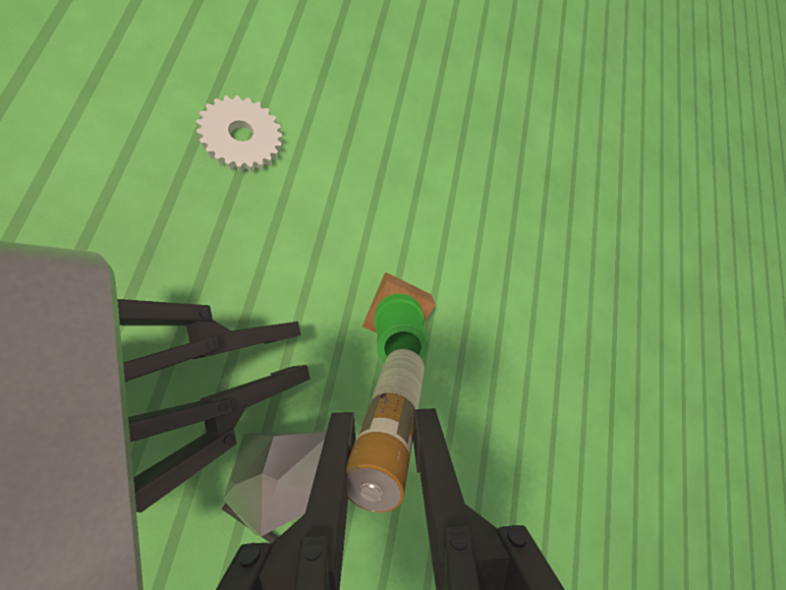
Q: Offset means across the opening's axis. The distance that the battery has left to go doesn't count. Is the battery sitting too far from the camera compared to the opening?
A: Yes

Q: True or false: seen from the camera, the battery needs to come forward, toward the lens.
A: True

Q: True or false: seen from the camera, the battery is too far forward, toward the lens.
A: False

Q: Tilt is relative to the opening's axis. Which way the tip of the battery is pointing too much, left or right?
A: It points too much to the right.

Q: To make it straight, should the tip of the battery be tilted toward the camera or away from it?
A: The tip should be tilted 2° toward the camera.
